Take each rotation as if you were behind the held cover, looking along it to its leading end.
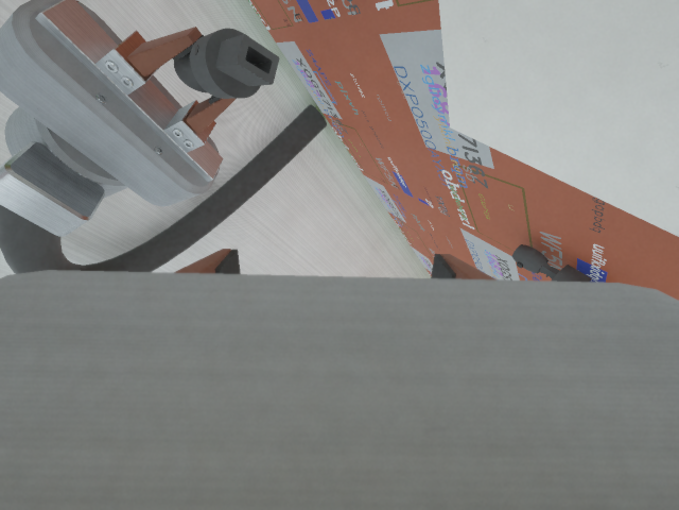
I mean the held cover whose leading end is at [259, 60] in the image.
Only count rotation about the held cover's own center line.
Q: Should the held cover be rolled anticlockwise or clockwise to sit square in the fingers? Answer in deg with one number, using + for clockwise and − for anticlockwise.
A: -29.8
